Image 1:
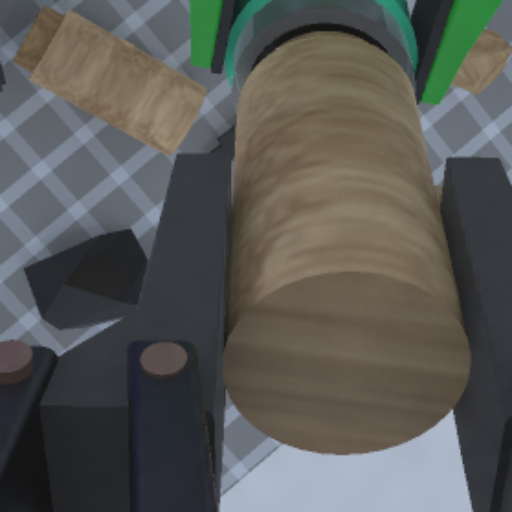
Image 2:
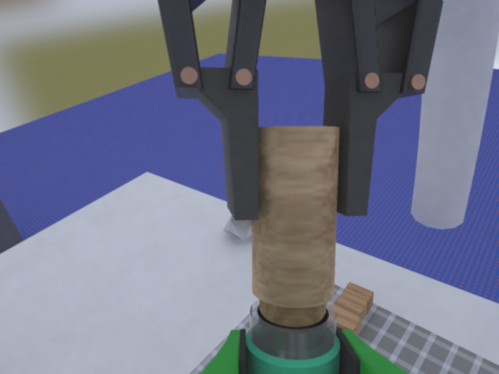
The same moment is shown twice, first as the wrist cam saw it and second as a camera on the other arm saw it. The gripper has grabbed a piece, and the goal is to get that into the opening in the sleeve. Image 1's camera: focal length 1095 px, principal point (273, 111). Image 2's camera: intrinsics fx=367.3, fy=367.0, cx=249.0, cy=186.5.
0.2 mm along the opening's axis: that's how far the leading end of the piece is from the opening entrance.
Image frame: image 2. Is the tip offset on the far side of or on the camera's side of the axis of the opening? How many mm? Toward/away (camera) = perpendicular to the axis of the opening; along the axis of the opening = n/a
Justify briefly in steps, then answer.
Image 2: tip at (292, 311), opening at (292, 311)
Image 1: tip at (324, 90), opening at (323, 91)
Let g be the gap along the axis, d the offset away from image 2's camera, and s the offset to the right in image 2
s ≈ -0.1 mm
In image 2 it looks 0.0 mm out along the axis: 0.9 g + 0.44 d = 0.0
In image 1 it looks -0.2 mm out along the axis: 0.5 g + 0.8 d - 0.33 s = -0.2
Solving: g = 0.2 mm, d = -0.4 mm
So: 0.4 mm to the camera's side
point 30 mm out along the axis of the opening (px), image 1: (331, 198)
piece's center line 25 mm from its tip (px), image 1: (331, 176)
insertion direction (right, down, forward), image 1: [0.00, -0.52, 0.86]
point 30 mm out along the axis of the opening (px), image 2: (293, 227)
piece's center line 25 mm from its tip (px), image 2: (293, 241)
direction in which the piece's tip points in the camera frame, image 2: [0.00, 0.99, 0.13]
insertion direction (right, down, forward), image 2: [0.00, 0.99, 0.13]
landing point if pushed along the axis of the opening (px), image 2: (292, 311)
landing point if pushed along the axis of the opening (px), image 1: (324, 89)

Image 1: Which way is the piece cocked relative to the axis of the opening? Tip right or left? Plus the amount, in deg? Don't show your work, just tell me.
0 deg
